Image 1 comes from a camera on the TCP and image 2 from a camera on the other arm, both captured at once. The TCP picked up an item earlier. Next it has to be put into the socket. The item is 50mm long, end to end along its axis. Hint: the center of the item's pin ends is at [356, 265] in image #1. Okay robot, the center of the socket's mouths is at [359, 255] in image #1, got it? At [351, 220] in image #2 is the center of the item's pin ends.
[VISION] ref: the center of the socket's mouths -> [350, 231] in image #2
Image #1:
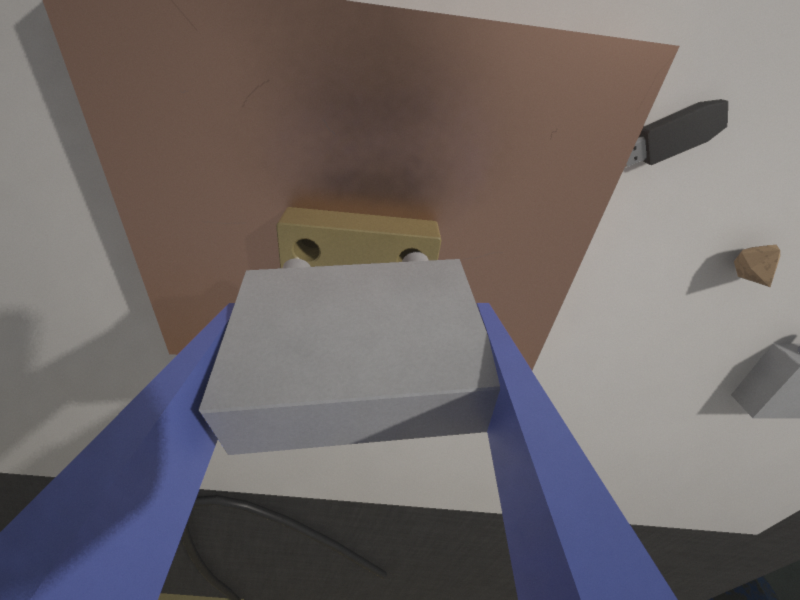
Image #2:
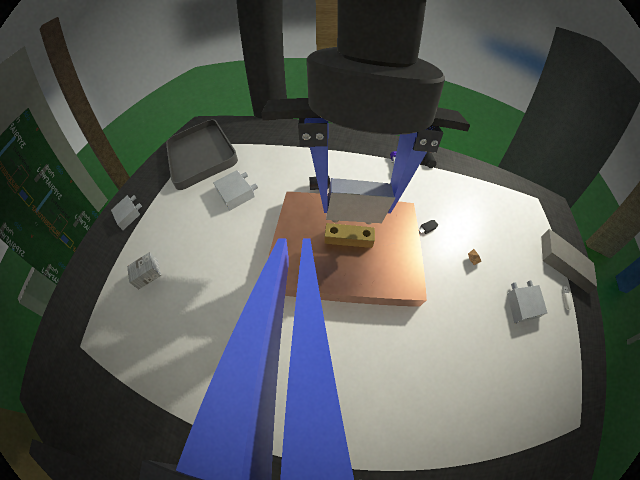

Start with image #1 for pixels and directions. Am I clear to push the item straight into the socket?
Not yet. Swing the item's back end 6.0 degrees to the left and 4.9 degrees nearer to the camera, pivoting on its leading end. Roll it 6.1 degrees clockwise, as seen from its back end. Move the item 4 mm further from the camera. Then slide it straight in.
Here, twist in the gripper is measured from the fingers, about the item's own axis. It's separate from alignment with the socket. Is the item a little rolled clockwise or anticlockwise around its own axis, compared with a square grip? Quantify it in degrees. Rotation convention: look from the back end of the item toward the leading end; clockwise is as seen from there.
Clockwise, 0.3 degrees
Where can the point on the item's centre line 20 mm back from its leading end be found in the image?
[357, 314]
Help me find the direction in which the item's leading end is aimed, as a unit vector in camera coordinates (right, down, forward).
[-0.10, -0.67, 0.73]
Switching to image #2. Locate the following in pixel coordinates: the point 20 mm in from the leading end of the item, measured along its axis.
[356, 208]
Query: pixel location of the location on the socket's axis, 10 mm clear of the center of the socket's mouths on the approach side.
[351, 225]
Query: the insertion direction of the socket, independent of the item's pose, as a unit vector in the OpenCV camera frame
[0.00, 0.56, 0.83]
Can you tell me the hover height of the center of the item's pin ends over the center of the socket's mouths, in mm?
13 mm
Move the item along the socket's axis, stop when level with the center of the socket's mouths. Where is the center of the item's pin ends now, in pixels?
[350, 228]
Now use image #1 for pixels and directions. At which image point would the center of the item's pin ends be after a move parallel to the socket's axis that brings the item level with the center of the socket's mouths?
[360, 244]
